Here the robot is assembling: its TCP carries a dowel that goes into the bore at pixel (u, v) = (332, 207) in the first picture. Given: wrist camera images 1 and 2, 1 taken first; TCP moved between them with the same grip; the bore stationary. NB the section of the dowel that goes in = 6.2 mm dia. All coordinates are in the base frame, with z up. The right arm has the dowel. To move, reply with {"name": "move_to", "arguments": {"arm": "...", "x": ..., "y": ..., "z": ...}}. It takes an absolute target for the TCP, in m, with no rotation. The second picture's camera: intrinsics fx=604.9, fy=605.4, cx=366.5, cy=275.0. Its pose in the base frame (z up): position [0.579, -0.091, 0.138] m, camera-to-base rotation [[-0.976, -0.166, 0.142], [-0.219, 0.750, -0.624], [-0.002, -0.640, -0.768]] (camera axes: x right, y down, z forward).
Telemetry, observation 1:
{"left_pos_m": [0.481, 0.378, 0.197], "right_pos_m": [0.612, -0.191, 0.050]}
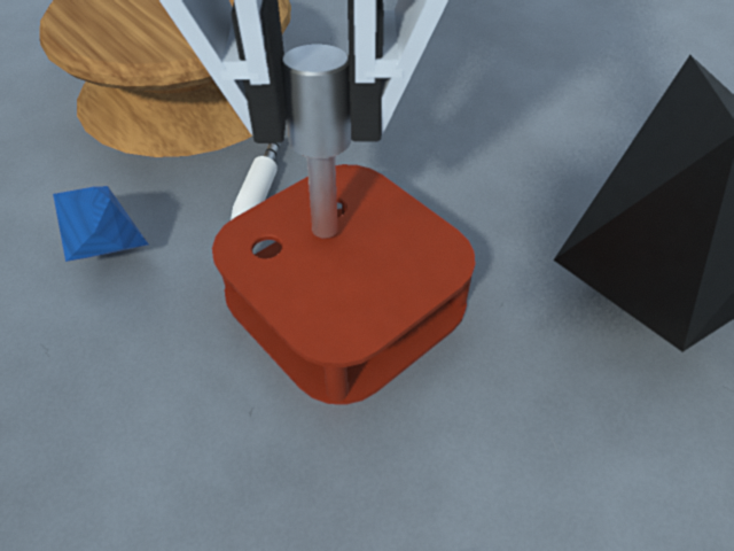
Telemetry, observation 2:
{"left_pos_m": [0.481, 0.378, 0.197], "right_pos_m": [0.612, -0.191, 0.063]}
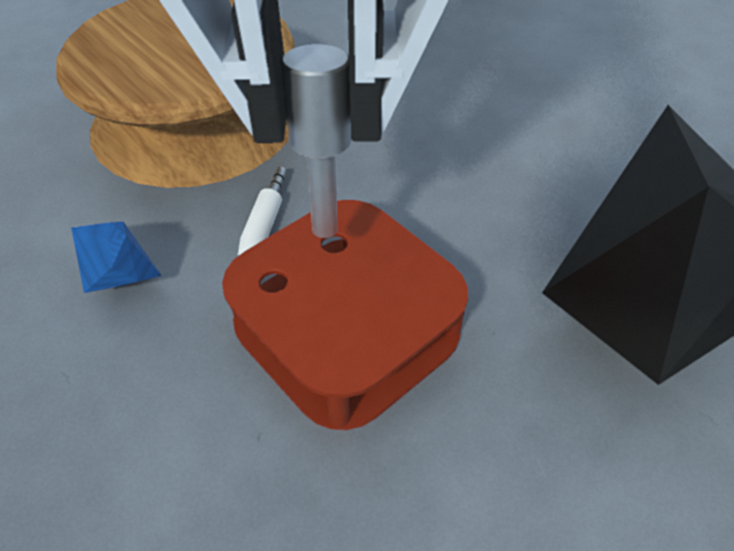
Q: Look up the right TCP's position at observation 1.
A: [0.612, -0.191, 0.050]

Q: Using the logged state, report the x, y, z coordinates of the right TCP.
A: [0.612, -0.191, 0.063]
